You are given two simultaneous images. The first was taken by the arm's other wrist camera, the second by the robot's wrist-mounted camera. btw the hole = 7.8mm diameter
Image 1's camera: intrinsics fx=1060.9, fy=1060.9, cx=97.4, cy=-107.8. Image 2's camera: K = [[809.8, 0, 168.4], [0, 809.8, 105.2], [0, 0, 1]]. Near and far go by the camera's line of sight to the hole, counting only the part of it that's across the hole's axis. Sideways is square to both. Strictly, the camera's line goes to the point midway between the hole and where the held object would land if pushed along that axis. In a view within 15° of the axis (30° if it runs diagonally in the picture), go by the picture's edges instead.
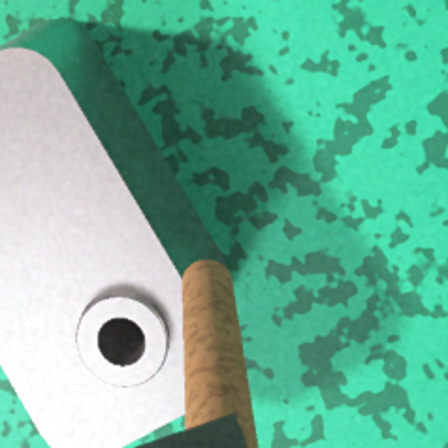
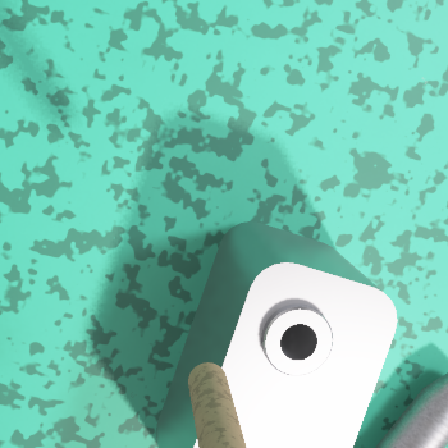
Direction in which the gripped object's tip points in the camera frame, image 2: [-0.04, -0.06, 1.00]
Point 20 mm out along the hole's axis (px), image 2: [329, 386]
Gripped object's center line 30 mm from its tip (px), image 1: [216, 385]
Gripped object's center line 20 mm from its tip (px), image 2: [219, 432]
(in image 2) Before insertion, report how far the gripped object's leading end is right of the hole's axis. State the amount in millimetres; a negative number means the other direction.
-19
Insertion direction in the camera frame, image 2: [-0.12, -0.11, 0.99]
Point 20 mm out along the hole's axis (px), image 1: [101, 406]
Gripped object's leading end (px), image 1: [207, 284]
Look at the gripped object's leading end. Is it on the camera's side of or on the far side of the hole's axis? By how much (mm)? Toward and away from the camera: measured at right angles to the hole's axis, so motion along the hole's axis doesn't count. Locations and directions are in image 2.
Camera's side, 10 mm
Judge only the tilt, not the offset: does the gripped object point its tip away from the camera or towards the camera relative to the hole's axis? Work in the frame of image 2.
Away
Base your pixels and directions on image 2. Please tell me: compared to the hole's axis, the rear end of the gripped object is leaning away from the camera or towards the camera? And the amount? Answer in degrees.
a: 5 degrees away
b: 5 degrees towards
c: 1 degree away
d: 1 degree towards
b
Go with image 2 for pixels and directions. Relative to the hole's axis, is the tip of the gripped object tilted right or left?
Right
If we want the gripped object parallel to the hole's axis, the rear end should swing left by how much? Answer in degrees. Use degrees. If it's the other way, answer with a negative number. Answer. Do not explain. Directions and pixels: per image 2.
-2
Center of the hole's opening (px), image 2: [298, 342]
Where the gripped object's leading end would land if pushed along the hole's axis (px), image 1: [213, 242]
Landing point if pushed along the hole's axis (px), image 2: [194, 344]
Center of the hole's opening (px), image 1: [121, 341]
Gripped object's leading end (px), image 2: [207, 381]
